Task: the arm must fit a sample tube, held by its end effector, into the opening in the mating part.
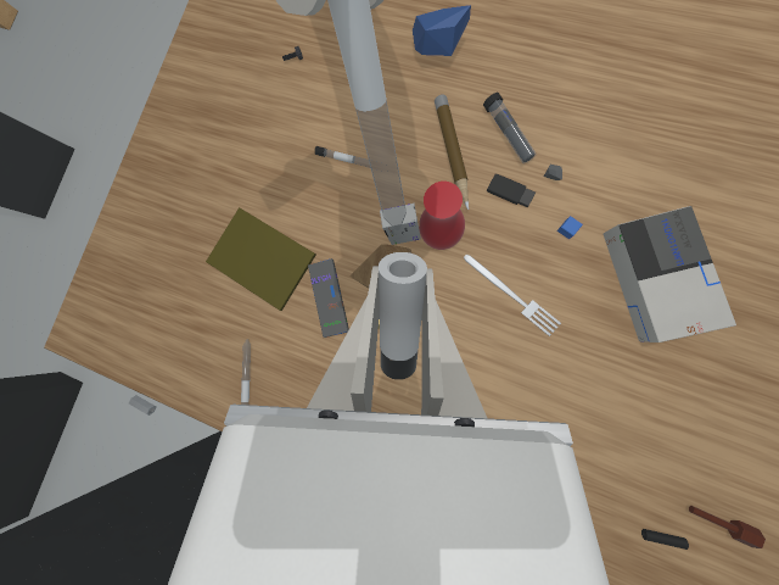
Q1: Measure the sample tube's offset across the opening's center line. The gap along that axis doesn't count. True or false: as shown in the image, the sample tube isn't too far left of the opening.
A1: False
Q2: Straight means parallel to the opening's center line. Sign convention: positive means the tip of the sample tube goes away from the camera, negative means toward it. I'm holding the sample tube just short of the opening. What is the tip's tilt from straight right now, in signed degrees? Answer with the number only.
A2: 12
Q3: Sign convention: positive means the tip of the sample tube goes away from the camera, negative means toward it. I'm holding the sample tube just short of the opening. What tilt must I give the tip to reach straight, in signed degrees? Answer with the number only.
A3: -12
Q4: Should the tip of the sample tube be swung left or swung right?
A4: It should be swung left.
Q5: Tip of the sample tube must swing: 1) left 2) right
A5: 1
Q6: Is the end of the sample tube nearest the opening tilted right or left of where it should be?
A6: right
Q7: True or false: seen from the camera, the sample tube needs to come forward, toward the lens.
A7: True
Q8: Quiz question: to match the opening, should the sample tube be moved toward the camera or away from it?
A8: Toward it
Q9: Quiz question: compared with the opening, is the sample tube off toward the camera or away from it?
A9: Away from it
